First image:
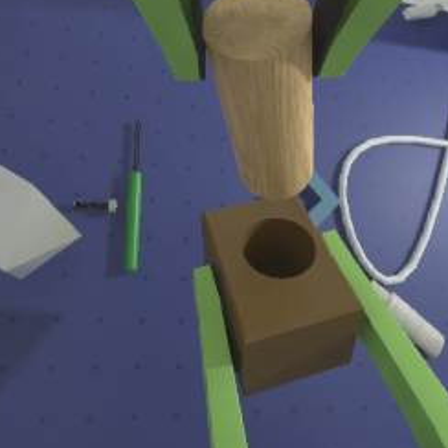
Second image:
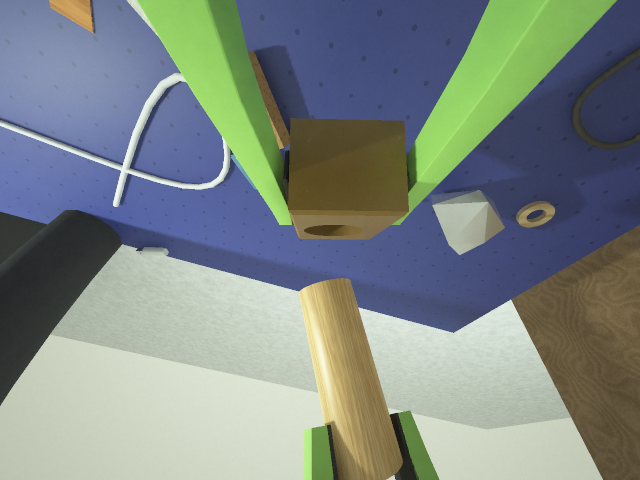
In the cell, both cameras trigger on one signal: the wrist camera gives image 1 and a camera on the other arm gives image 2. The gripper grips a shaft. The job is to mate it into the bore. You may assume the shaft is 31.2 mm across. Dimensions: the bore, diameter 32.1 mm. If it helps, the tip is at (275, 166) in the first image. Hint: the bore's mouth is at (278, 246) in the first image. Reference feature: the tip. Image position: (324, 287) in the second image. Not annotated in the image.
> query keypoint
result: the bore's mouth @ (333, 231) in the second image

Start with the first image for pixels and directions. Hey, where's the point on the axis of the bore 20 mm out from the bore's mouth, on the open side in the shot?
(280, 213)
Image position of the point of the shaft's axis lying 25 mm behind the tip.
(271, 134)
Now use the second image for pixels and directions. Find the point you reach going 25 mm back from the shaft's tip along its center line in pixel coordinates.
(335, 331)
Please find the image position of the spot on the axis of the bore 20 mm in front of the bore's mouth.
(333, 268)
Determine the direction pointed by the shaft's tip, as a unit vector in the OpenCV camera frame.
[-0.23, -0.88, 0.41]
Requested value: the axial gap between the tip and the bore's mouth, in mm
31
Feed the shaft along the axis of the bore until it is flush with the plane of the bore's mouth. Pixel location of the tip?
(325, 236)
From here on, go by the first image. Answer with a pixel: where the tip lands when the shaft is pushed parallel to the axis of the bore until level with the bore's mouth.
(272, 216)
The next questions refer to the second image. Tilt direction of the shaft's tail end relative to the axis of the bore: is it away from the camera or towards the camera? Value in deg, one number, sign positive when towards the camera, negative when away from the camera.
15.5
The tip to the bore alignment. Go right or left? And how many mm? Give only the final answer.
5 mm right
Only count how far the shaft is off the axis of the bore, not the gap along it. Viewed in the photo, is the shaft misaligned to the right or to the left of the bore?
Left
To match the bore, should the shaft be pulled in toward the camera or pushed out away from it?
Pulled in
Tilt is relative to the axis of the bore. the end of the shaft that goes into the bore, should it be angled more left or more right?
right
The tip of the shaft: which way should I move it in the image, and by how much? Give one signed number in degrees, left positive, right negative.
-14.1°
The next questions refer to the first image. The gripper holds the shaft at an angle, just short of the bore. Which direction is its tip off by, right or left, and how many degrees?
Right, 5.3 degrees
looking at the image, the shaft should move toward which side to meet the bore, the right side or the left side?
the right side
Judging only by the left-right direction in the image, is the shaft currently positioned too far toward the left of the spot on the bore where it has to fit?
Yes
